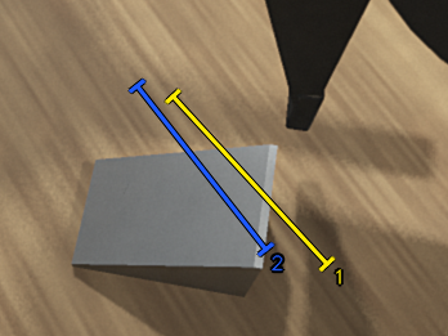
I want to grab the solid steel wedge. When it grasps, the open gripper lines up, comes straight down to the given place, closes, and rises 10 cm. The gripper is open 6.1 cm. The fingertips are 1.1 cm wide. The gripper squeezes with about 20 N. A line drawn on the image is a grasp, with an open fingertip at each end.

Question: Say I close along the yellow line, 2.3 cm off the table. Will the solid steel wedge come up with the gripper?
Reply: No
